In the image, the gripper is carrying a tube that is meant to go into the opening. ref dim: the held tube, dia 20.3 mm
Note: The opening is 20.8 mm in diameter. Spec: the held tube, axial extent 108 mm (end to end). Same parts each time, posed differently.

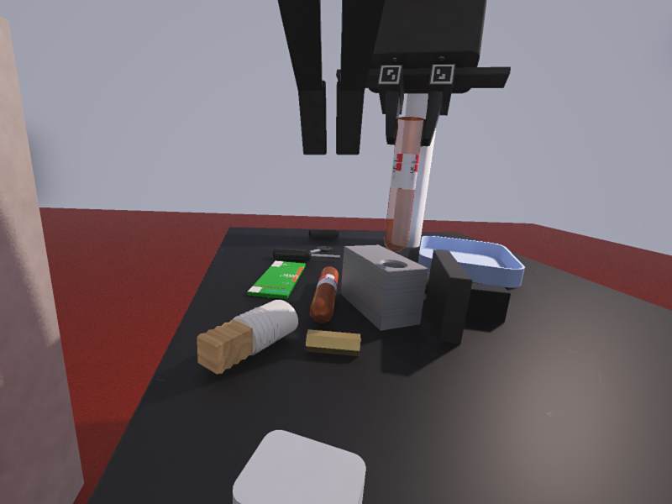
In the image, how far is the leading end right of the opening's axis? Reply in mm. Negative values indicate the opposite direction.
-0.1

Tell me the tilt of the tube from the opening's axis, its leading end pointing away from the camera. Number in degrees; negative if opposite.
0.1
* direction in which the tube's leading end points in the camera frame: [-0.07, 0.97, 0.25]

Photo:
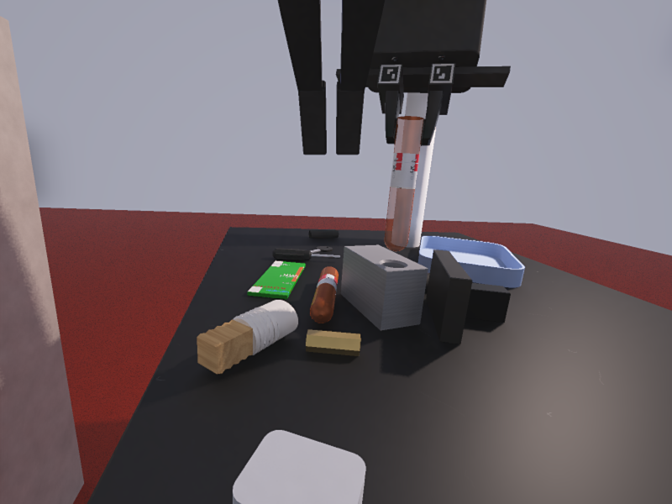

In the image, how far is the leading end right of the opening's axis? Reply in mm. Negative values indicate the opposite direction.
0.0

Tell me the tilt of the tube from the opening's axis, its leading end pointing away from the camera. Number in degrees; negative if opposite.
0.0
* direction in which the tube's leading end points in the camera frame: [-0.06, 0.97, 0.25]

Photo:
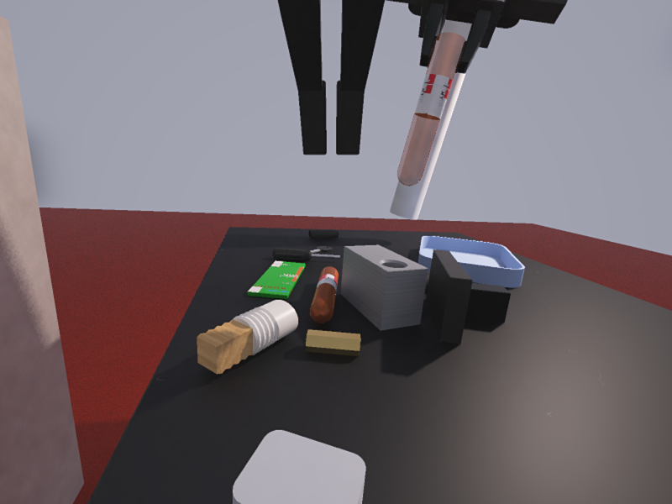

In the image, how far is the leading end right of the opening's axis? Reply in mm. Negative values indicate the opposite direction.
2.8

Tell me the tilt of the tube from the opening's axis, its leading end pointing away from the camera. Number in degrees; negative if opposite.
0.6
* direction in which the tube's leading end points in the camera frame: [-0.23, 0.93, 0.29]

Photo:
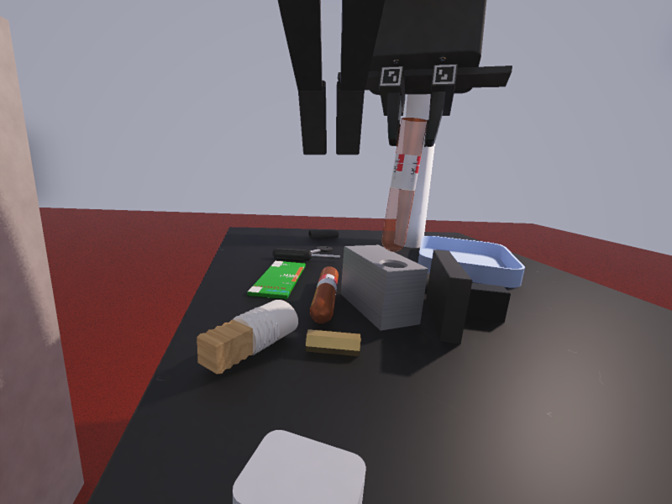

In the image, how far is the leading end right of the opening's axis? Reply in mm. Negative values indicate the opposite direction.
-2.7

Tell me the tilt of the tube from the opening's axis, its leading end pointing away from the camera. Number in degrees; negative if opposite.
0.4
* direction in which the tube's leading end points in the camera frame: [-0.11, 0.96, 0.27]

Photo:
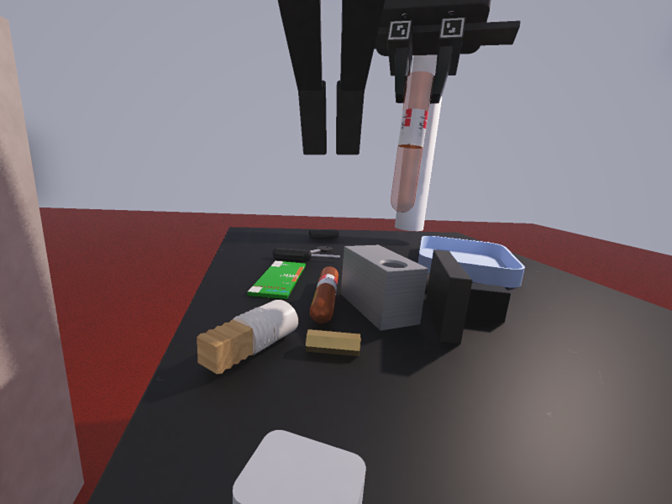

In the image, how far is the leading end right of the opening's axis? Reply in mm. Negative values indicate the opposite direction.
1.1

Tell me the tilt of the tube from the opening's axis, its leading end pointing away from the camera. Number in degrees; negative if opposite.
-4.0
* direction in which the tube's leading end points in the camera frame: [-0.10, 0.98, 0.19]

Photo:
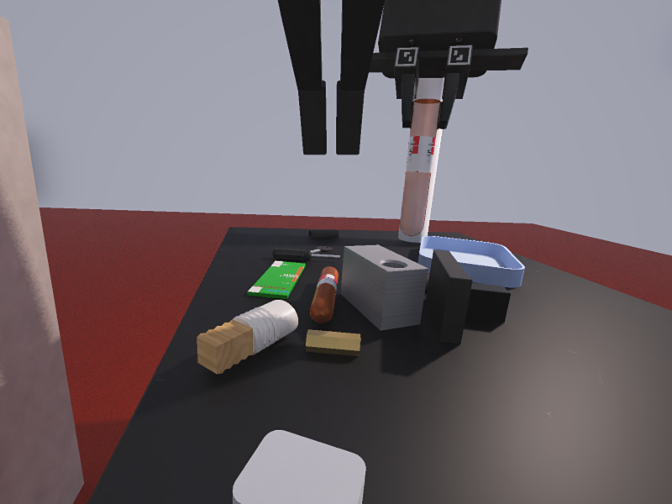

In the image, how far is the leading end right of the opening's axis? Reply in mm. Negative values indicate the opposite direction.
11.5

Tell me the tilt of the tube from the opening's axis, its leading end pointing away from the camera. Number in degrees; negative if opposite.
0.1
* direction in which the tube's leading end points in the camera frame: [-0.06, 0.97, 0.25]
